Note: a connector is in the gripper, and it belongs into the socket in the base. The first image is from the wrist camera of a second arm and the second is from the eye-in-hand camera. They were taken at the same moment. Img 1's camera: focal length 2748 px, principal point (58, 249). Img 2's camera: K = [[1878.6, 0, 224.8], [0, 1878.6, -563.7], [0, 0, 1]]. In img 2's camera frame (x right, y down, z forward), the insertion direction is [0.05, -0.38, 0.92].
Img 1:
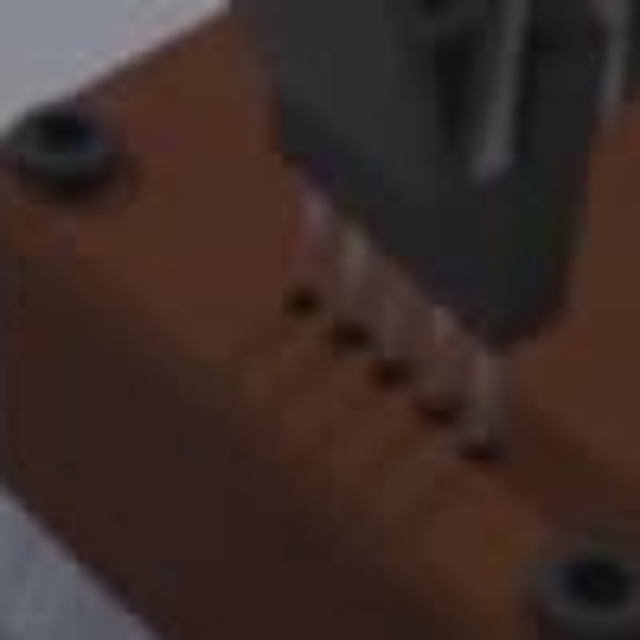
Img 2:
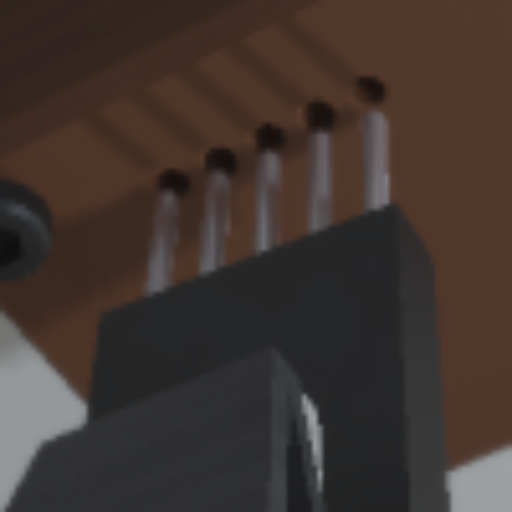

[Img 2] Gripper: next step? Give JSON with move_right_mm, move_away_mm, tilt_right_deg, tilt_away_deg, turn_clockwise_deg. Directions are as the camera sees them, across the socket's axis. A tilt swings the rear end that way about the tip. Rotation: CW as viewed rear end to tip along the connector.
{"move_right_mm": -0.1, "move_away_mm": -0.2, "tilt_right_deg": 0, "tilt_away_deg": 0, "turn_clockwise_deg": -4}
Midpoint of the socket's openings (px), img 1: (389, 374)
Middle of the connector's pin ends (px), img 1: (395, 353)
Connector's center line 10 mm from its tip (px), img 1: (411, 222)
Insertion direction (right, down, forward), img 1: [0.01, 0.70, 0.71]
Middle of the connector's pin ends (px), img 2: (269, 160)
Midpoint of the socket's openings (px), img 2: (268, 139)
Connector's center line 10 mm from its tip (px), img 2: (264, 294)
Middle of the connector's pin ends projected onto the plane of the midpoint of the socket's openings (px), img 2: (270, 142)
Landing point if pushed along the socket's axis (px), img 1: (393, 372)
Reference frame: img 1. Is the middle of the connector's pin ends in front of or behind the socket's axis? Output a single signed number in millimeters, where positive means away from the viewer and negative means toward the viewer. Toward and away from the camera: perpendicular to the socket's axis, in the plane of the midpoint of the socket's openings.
0
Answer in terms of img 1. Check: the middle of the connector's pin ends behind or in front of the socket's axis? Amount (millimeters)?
0 mm
